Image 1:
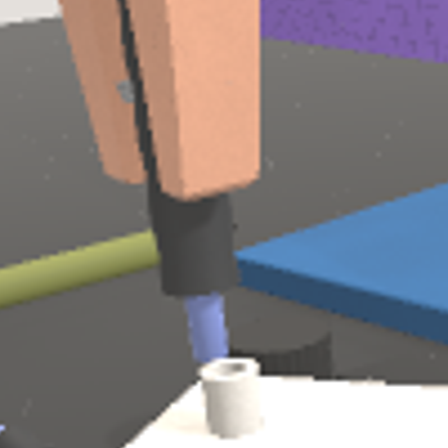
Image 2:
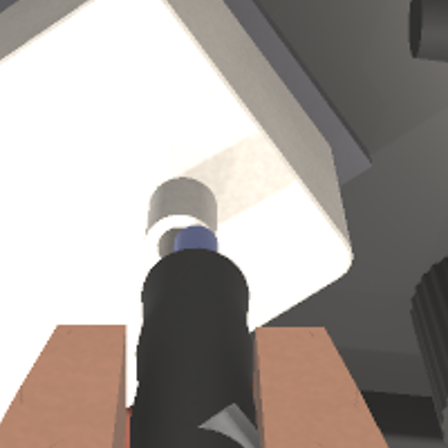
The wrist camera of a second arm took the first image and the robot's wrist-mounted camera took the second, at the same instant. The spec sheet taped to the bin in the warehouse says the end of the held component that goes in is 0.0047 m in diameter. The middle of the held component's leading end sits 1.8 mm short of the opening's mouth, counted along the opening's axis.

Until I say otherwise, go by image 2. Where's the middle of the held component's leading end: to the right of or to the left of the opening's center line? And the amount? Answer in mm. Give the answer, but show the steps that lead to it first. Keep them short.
Tip at (196, 243), opening at (180, 247)
Gap along the axis ≈ 1.8 mm
Pushed straight in, it lands at (196, 235)
Its miss has a component of 15.4 px to the right
Scale that way ≈ 9.18 px/mm
Offset = 15.4 / 9.18 = 1.7 mm
Answer: Right, 1.7 mm

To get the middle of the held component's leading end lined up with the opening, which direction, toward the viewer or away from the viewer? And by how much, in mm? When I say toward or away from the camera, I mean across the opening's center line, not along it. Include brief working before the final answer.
Image 2: tip at (196, 243), opening at (180, 247)
Image 1: tip at (211, 356), opening at (228, 368)
Let g be the gap along the axis, d the offset away from image 2's camera, and s the offset to the right in image 2
s ≈ 1.7 mm
In image 2 it looks -0.5 mm out along the axis: 0.5 g + 0.86 d - 0.01 s = -0.5
In image 1 it looks 2.0 mm out along the axis: 0.93 g + 0.15 d + 0.33 s = 2.0
Solving: g = 1.8 mm, d = -1.6 mm
Answer: Away, 1.6 mm
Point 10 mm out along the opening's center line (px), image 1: (219, 298)
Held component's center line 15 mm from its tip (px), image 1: (195, 246)
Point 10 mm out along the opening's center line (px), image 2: (176, 299)
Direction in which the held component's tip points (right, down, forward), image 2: [-0.02, -0.26, 0.97]
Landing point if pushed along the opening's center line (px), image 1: (212, 368)

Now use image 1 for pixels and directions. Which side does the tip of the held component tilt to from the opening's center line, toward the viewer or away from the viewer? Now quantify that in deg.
Toward, 1°
